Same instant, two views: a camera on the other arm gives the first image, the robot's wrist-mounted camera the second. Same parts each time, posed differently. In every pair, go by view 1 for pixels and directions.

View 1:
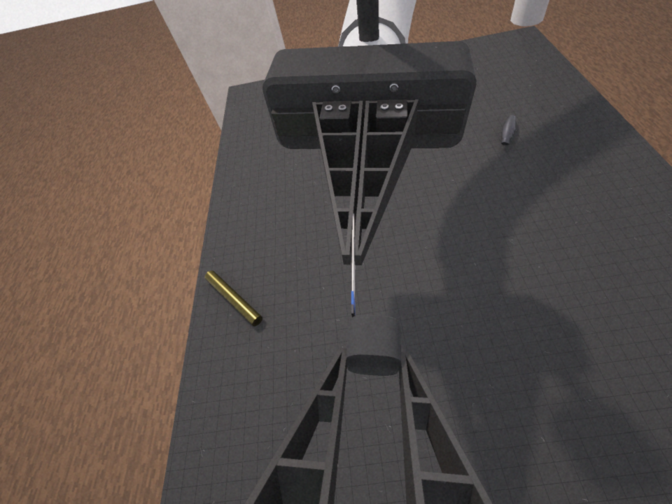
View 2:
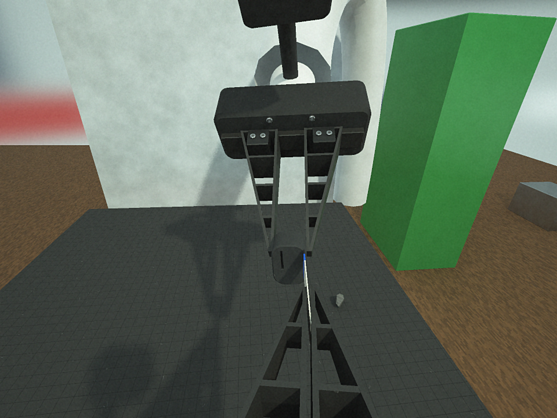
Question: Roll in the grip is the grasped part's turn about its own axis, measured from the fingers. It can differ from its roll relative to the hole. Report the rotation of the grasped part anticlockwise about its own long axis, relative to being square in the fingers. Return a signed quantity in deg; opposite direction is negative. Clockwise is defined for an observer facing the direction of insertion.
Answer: 0
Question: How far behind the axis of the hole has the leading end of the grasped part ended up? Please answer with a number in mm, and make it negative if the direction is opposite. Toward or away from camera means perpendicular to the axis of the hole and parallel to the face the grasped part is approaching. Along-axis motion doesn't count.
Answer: -2
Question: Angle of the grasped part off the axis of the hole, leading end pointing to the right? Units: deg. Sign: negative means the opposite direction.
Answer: 3
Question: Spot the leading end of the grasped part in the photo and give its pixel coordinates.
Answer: (353, 319)
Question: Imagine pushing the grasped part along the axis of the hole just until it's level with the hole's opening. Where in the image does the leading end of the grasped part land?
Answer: (353, 321)

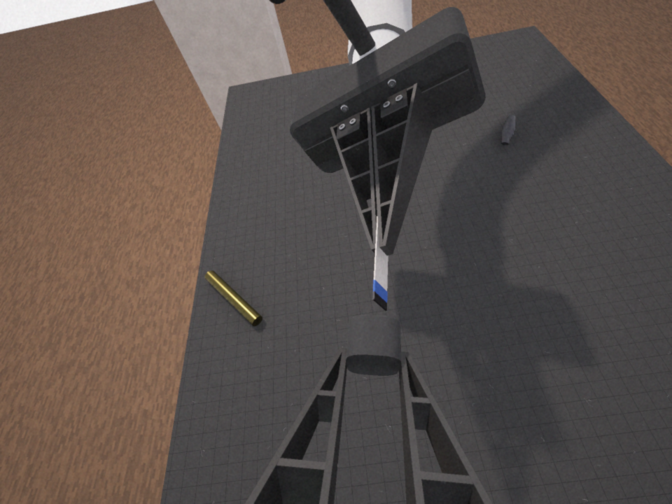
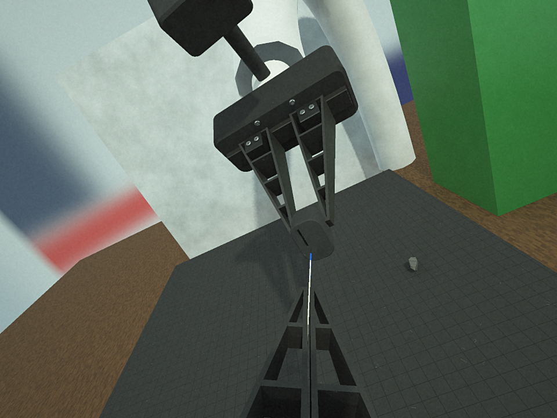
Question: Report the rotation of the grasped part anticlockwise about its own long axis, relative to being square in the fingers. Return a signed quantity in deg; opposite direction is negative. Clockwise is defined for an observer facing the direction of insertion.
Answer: 0
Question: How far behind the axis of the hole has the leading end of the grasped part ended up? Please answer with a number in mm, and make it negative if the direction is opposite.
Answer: 7
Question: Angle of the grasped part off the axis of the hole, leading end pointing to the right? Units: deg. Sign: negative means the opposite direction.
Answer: -1
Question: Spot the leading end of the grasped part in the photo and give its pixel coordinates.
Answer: (379, 305)
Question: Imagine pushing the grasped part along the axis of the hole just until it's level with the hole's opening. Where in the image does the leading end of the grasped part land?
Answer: (379, 330)

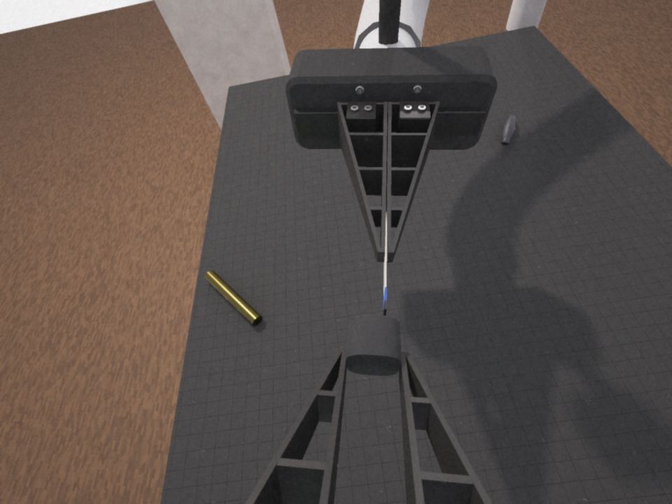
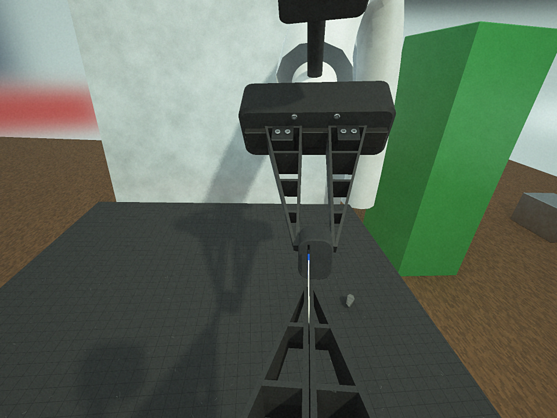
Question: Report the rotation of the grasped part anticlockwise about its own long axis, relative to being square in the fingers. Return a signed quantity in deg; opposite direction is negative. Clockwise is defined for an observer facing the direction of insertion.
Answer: 0
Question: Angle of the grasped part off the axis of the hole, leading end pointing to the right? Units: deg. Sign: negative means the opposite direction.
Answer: 0
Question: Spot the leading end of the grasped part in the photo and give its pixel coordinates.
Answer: (384, 315)
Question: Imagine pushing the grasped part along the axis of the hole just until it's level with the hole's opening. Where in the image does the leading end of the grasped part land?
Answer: (384, 324)

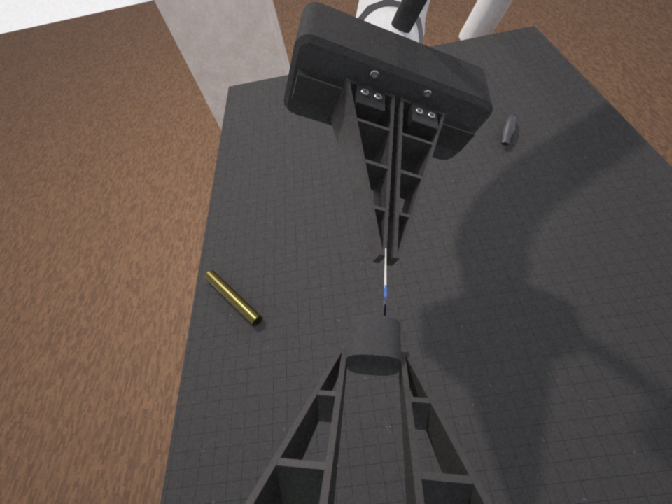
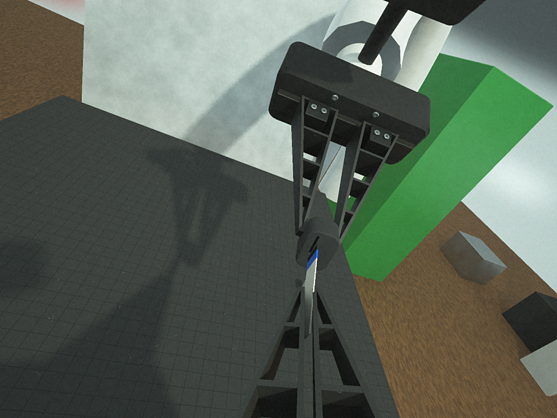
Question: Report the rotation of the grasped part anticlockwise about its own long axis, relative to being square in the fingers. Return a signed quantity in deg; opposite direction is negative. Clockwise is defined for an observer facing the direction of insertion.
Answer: -22
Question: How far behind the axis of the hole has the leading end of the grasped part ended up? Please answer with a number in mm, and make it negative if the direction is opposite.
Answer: 0
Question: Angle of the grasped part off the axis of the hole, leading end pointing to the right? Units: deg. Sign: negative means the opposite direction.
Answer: 0
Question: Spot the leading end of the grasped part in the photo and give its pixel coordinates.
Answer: (384, 312)
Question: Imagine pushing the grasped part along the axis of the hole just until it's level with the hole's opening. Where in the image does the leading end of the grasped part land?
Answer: (384, 325)

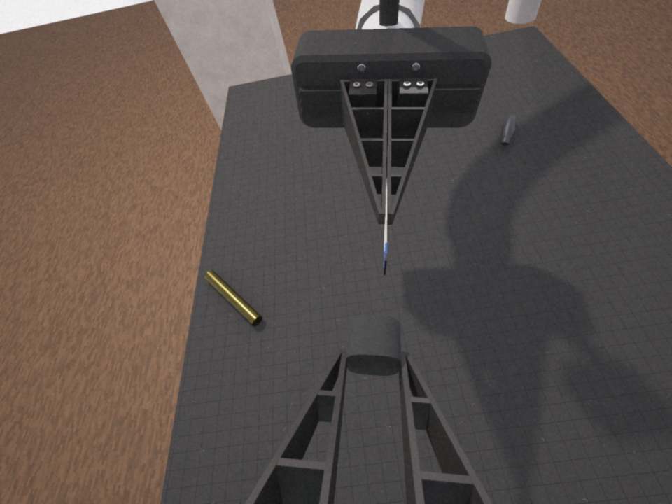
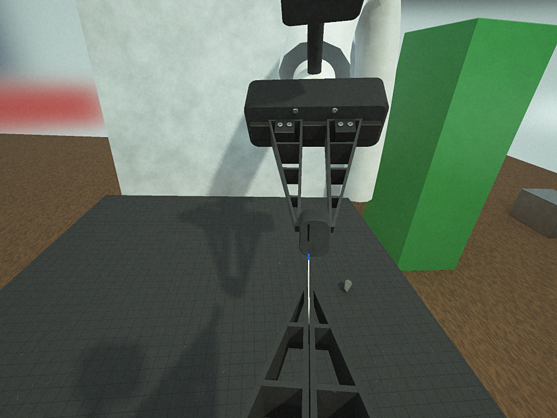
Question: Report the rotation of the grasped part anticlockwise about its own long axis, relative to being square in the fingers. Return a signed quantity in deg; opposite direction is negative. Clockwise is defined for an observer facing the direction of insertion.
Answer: 0
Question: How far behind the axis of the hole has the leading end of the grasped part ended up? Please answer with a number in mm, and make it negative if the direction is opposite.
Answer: 0
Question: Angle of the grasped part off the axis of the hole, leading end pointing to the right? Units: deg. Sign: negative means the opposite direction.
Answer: 0
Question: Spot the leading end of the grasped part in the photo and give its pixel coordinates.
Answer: (385, 268)
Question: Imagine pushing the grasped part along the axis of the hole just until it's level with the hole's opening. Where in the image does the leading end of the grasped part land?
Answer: (384, 324)
